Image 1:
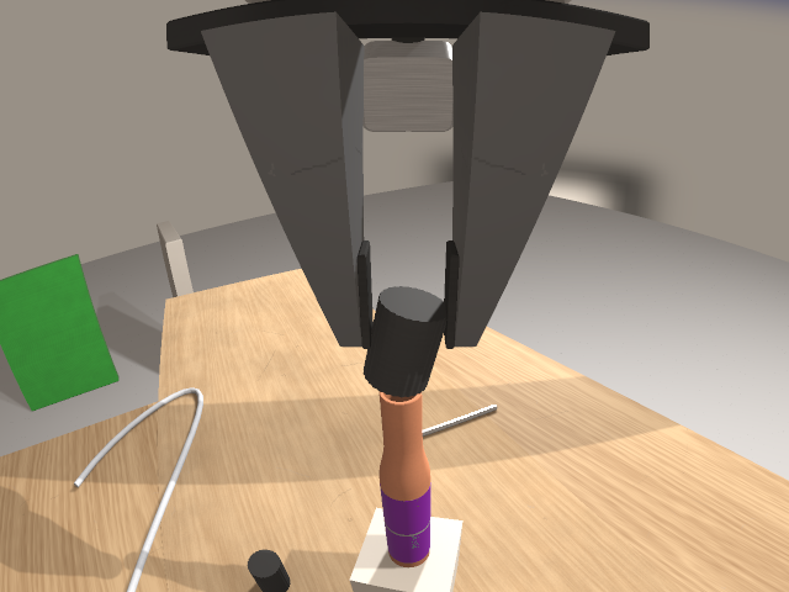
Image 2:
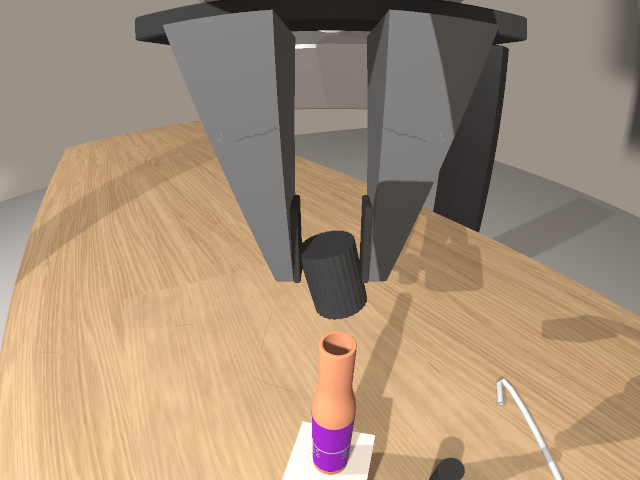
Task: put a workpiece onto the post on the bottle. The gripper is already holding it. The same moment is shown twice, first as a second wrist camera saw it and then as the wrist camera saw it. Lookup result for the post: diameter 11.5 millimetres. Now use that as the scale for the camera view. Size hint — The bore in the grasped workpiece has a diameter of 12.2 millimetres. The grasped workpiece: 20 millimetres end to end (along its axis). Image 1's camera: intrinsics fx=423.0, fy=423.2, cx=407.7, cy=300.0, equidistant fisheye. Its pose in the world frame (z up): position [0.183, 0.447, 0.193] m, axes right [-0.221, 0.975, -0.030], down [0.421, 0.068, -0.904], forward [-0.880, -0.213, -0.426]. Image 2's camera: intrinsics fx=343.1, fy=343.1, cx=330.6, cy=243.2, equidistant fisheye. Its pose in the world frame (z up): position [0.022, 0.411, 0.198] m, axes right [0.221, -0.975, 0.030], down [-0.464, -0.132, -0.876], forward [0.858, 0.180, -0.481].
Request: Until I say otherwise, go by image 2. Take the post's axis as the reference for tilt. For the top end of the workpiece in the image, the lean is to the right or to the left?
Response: left
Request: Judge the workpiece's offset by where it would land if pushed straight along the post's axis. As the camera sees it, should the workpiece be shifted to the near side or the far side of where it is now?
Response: the near side
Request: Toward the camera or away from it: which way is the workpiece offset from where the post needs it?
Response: Away
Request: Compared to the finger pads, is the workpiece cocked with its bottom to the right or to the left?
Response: Right
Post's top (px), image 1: [400, 391]
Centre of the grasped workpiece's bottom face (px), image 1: [395, 375]
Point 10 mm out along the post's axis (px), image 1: [398, 360]
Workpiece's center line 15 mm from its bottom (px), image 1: [409, 323]
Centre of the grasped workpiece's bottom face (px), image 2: [341, 302]
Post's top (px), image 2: [337, 344]
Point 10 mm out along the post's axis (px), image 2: [339, 319]
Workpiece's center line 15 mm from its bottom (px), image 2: [330, 260]
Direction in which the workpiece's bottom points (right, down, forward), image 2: [0.22, 0.87, 0.45]
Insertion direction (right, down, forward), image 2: [-0.03, 0.88, 0.48]
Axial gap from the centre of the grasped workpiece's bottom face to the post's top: 10.4 mm
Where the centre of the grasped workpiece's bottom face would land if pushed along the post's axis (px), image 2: [339, 327]
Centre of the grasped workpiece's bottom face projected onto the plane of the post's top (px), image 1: [397, 408]
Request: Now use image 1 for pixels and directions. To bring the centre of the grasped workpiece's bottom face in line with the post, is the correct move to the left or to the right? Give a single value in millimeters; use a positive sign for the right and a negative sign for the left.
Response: +1.0
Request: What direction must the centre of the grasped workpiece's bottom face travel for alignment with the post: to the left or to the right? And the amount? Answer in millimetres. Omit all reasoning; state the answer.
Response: Right, 1.0 mm
